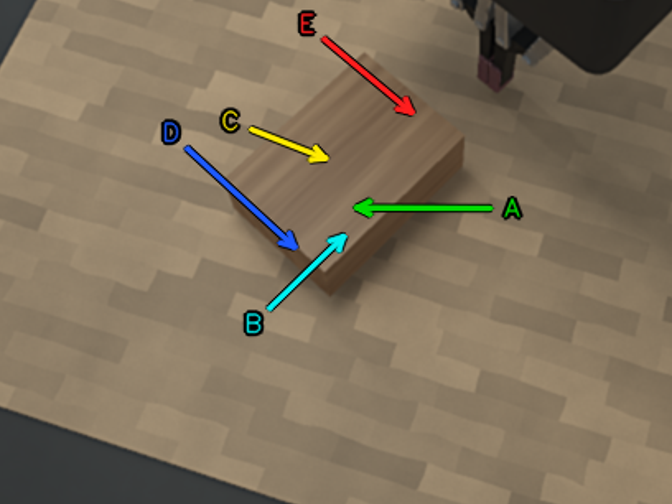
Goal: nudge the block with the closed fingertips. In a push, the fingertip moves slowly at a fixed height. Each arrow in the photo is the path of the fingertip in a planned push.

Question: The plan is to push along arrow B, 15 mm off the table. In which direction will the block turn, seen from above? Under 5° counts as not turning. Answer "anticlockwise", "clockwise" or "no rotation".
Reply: anticlockwise
